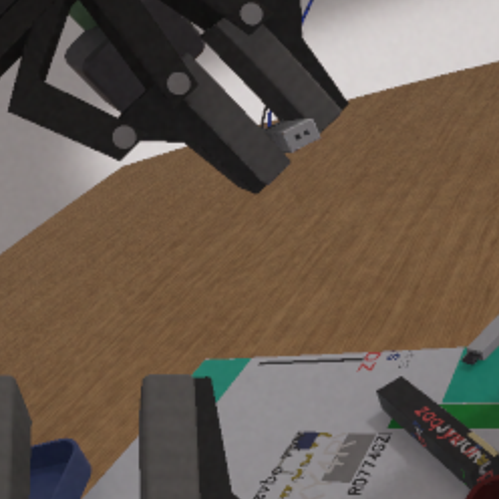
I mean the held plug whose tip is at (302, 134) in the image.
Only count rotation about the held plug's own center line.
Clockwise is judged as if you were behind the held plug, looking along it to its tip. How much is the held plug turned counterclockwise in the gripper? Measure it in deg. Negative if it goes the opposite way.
19
